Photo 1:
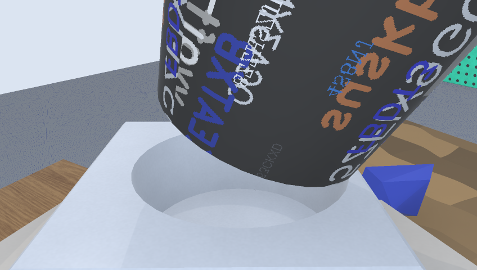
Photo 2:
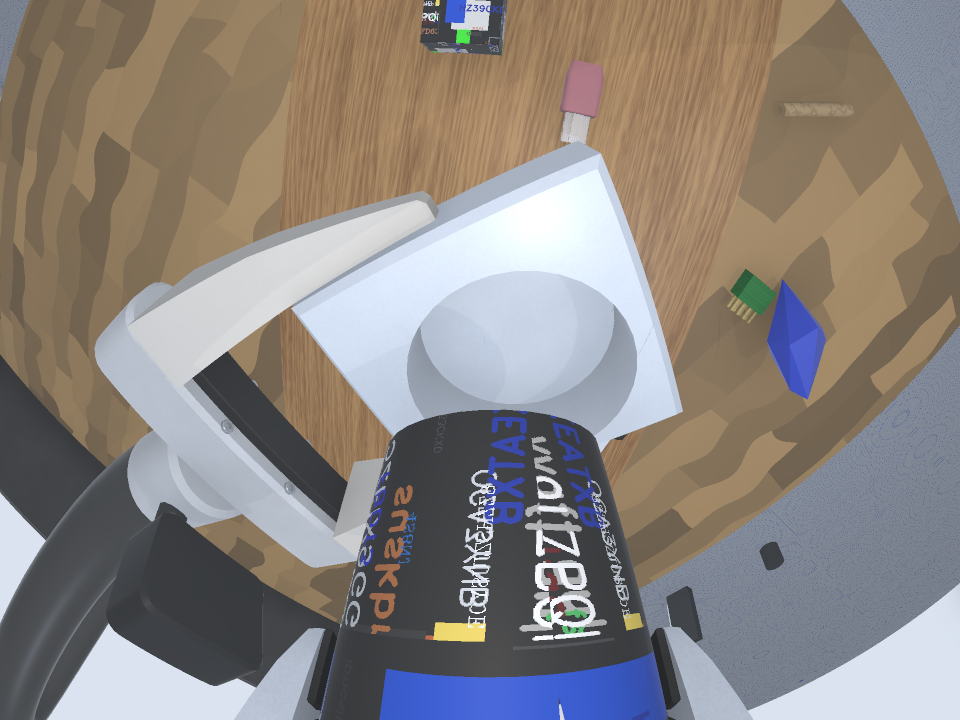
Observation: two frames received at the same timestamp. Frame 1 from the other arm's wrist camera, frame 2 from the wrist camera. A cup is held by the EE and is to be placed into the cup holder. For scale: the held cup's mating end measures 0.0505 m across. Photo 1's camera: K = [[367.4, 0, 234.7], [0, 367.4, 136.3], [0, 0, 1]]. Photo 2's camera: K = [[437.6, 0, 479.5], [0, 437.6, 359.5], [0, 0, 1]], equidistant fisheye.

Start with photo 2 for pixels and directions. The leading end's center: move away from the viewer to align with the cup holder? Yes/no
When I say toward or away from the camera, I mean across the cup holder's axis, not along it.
no

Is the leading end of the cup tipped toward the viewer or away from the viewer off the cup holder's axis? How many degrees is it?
toward, 21 degrees

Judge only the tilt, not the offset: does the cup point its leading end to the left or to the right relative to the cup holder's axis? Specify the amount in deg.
right, 1 degree
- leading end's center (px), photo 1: (261, 115)
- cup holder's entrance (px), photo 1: (239, 164)
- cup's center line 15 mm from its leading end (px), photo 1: (286, 58)
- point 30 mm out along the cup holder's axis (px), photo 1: (240, 60)
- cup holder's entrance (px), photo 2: (523, 379)
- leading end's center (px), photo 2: (493, 457)
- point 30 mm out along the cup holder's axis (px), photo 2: (531, 466)
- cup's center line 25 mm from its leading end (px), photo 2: (493, 560)
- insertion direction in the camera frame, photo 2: [0.02, -0.57, 0.82]
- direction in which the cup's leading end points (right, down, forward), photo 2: [0.01, -0.83, 0.56]
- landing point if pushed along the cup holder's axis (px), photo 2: (492, 407)
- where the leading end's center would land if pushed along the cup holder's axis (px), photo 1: (259, 183)
